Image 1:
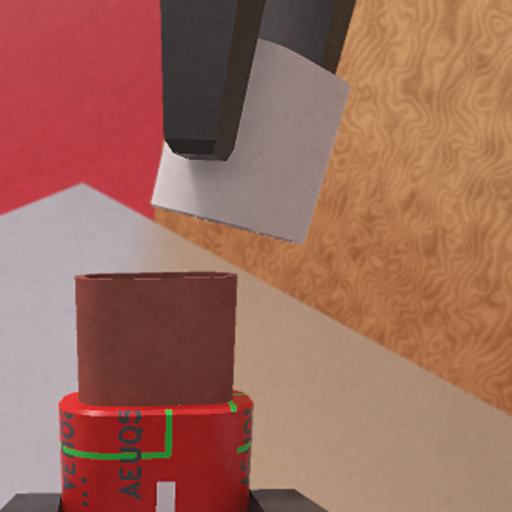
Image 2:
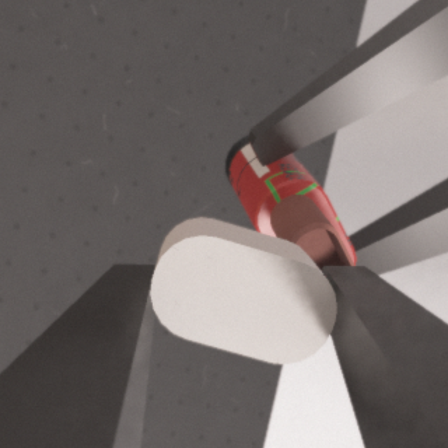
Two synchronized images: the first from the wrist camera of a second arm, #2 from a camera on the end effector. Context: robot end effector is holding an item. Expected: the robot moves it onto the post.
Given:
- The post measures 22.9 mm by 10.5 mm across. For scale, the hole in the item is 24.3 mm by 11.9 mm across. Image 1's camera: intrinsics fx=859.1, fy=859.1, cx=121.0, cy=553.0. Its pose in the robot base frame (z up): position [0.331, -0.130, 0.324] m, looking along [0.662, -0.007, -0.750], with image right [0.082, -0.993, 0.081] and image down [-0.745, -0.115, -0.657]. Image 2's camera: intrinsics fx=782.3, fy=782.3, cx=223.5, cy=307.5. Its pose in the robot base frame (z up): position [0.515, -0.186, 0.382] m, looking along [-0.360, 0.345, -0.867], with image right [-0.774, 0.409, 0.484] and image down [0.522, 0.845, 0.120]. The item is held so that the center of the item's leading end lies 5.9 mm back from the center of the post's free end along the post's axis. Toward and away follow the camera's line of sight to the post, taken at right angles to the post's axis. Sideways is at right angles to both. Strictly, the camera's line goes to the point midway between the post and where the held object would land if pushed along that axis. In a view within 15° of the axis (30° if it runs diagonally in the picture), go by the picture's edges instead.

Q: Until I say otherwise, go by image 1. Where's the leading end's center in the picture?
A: [229, 226]
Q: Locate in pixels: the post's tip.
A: [156, 275]
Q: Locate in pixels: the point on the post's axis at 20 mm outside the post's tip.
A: [156, 117]
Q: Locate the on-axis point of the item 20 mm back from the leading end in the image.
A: [267, 84]
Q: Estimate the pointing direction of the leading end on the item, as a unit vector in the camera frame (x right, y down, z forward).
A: [-0.23, 0.90, 0.37]
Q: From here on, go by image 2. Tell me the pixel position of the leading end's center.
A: [237, 272]
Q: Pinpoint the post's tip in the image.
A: [329, 274]
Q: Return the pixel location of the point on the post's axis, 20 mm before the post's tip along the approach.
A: [360, 320]
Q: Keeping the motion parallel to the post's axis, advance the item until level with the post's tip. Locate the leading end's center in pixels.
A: [232, 260]
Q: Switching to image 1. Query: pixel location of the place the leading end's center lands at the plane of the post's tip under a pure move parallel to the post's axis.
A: [228, 266]
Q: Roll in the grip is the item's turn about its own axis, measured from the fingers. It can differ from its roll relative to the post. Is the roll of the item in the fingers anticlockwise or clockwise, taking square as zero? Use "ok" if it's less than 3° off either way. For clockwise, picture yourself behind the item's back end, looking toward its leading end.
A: Clockwise
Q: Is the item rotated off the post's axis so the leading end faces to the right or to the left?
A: Left
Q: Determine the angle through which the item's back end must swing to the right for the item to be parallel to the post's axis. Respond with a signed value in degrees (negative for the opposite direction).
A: -14
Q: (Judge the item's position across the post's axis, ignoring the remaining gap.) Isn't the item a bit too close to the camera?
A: No
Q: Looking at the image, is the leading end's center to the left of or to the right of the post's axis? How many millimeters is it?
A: Right, 10.7 mm
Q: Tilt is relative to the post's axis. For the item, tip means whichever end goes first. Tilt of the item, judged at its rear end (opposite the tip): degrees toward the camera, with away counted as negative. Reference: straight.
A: -2°
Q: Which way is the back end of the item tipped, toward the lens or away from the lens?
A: Away from the lens
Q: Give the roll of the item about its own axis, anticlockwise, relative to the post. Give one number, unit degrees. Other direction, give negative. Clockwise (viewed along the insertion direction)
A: 44
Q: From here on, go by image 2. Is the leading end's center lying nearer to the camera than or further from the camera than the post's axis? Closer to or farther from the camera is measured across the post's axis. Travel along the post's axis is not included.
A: Nearer
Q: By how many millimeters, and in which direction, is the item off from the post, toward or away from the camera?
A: 12.6 mm toward the camera
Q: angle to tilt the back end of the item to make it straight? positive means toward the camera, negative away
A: -14°
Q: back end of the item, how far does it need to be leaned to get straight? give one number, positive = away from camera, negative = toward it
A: +14°
